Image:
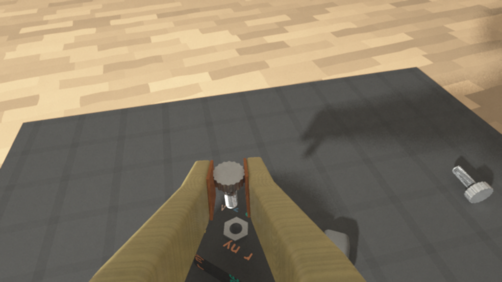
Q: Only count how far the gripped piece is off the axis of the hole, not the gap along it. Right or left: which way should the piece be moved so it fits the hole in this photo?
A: right
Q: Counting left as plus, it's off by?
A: 1 mm
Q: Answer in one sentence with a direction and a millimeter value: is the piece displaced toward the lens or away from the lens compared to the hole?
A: It is displaced 2 mm away from the lens.
